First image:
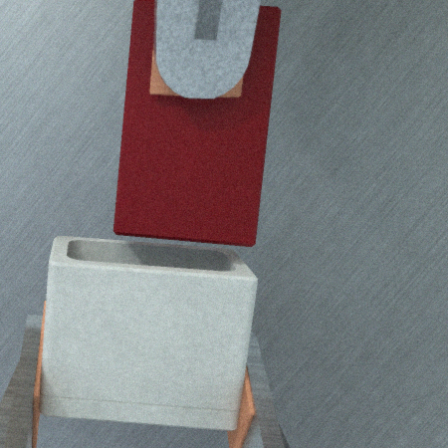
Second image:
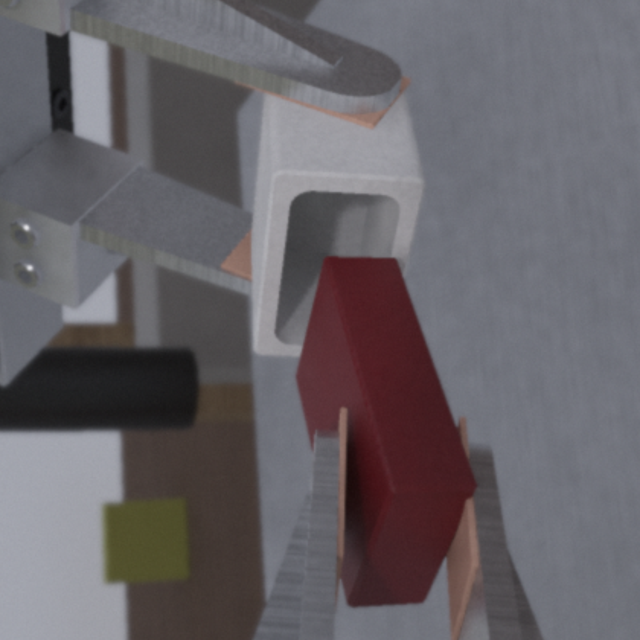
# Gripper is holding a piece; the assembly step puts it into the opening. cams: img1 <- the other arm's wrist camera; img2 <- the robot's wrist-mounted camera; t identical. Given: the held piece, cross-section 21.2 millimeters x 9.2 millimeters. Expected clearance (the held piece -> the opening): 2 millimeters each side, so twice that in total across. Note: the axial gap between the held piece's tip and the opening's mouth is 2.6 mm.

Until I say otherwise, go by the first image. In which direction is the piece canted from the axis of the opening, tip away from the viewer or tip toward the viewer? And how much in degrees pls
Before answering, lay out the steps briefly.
If it were straight, the piece would be seen about 78° from end-on
It's seen about 85° from end-on
Its rear end leans 85 - 78 = 7° away from the viewer, so its tip points toward the viewer
=> toward, 7 deg

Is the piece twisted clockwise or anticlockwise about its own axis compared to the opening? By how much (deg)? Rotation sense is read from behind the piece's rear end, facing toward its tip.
clockwise, 4 deg

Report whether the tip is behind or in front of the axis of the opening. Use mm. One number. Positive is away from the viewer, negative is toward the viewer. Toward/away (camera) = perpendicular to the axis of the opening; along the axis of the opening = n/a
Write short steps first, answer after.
The first image: tip at [181, 238], opening at [148, 254]
The second image: tip at [343, 318], opening at [334, 274]
Let g be the gap along the axis, d the offset away from the first image's camera, and s the offset to the right in the first image
s ≈ 4.7 mm
In the first image it looks 3.0 mm out along the axis: 0.97 g + 0.24 d - 0.01 s = 3.0
In the second image it looks 0.5 mm across the axis (right is positive): 0.94 d - 0.33 s = 0.5
Solving: g = 2.6 mm, d = 2.2 mm
=> 2.2

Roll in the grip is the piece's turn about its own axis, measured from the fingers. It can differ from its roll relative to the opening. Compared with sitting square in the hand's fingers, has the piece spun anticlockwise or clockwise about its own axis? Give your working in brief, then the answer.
Across its tip, its midline runs from [116, 232] to [247, 244]
Square in the fingers, that would run from [117, 233] to [245, 243]
So it's rolled about 7° clockwise
=> clockwise

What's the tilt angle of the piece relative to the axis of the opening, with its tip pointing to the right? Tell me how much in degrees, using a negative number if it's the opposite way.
1
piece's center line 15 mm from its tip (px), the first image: [191, 141]
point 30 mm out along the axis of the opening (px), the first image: [169, 54]
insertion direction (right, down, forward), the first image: [-0.07, 0.97, 0.22]
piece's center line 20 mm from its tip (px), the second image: [378, 441]
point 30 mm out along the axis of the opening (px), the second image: [354, 464]
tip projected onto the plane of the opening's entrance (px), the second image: [341, 304]
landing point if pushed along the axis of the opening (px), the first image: [179, 254]
